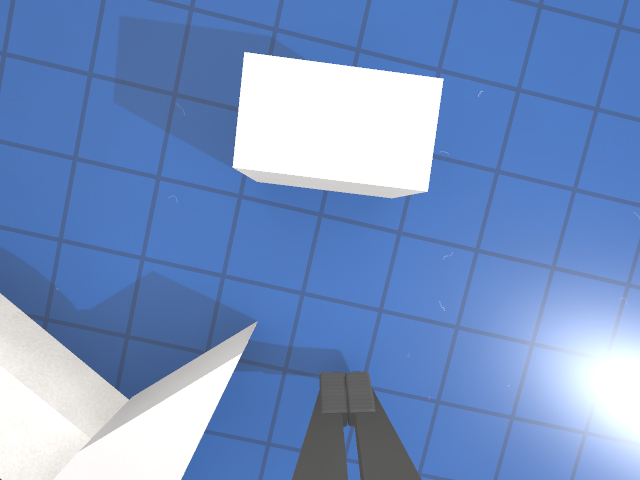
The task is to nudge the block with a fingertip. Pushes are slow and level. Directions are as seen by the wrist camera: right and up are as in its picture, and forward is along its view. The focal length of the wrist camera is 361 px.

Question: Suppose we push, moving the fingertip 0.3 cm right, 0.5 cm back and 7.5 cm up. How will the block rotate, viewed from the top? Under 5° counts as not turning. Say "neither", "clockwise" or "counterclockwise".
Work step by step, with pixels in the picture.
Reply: The push goes from [344, 379] to [355, 150].
In the picture, it goes mostly up.
The center of mass is at [333, 139]. Projected to the push's height, it's at [330, 148].
The push's line passes right of the center of mass.
Pushing up, right of the center of mass, turns it counterclockwise.
Answer: counterclockwise

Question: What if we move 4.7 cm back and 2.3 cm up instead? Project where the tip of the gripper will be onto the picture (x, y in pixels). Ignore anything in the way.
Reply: [359, 357]

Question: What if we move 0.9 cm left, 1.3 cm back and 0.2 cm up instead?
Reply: [318, 389]
